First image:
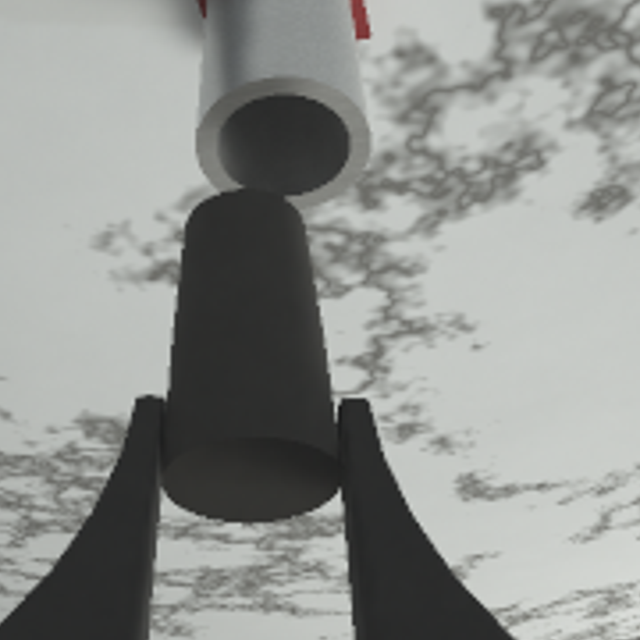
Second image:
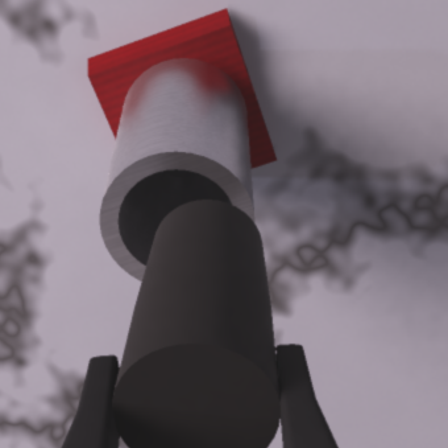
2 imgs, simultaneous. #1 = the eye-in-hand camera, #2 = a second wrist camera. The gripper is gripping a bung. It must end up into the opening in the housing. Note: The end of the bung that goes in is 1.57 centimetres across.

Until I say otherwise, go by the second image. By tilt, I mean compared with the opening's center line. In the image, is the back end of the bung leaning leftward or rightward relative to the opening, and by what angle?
Leftward, 1.7°
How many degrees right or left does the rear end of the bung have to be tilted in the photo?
1.7° right.
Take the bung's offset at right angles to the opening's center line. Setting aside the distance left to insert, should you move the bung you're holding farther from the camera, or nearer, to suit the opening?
Farther
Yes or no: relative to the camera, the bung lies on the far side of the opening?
No
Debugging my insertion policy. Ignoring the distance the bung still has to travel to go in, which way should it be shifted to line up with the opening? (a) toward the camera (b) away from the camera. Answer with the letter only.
b
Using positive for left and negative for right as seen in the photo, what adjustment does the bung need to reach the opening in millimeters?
+4.3 mm
